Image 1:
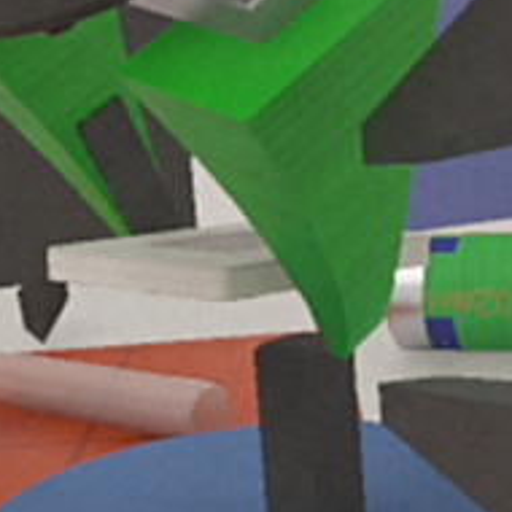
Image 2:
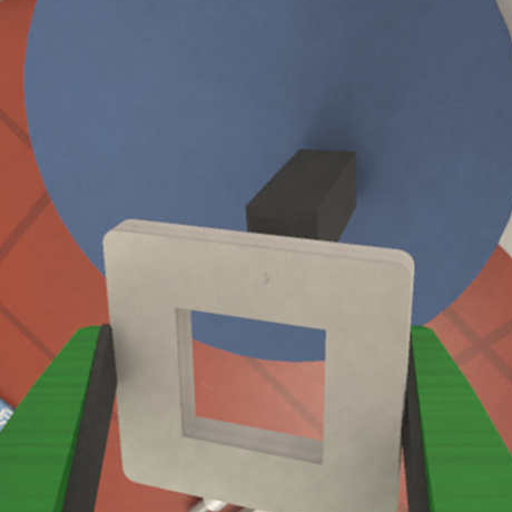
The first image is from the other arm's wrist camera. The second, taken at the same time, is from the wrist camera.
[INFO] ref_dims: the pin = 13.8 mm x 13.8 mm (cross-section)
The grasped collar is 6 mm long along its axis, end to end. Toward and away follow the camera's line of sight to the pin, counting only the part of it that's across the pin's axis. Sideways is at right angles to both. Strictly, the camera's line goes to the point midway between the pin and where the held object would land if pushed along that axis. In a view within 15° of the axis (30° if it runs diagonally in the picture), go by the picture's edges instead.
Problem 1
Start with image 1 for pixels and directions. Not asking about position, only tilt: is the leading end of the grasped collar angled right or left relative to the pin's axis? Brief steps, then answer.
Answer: Leading end at (239, 272)
10 mm back along its center line: (236, 216)
If it were straight, that would be at (234, 216)
The difference has a component of 1.8 px right
At about 5.64 px/mm, that's 1.8 / 5.64 = 0.3 mm
Its tail end leans asin(0.3 / 10) = 2° that way, so its leading end points left
Answer: Left
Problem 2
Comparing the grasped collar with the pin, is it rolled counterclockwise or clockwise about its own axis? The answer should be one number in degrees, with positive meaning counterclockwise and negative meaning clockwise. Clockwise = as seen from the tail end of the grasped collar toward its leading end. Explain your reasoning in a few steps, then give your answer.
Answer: Across its leading end, its midline runs from (127, 290) to (335, 256)
Matched to the pin, that would run from (131, 291) to (332, 255)
So it's rolled about 2° clockwise
Answer: -2
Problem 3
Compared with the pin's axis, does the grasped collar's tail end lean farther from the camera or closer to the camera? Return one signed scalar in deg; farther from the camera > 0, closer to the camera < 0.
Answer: +1
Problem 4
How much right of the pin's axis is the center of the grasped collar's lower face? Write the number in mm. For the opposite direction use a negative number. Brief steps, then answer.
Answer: Leading end at (239, 272), pin at (303, 338)
Gap along the axis ≈ 15.6 mm
Pushed straight on, it lands at (246, 356)
Its miss has a component of 57.8 px left
Scale that way ≈ 5.39 px/mm
Offset = 57.8 / 5.39 = 10.7 mm
Answer: -10.7
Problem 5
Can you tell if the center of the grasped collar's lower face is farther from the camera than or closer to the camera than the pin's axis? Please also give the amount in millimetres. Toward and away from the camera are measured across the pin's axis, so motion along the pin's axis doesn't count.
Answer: 11.2 mm closer
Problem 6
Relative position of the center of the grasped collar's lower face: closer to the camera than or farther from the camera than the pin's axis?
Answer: Closer
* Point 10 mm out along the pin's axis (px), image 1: (299, 287)
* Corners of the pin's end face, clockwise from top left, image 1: (262, 341), (302, 330), (343, 335), (304, 347)
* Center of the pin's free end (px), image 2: (280, 245)
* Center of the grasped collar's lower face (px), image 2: (260, 367)
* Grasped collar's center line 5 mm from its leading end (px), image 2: (250, 384)
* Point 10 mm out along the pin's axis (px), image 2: (262, 270)
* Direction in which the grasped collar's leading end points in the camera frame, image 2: [0.26, -0.28, 0.92]
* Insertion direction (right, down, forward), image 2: [0.26, -0.32, 0.91]
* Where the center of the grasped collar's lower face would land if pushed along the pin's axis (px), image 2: (286, 319)
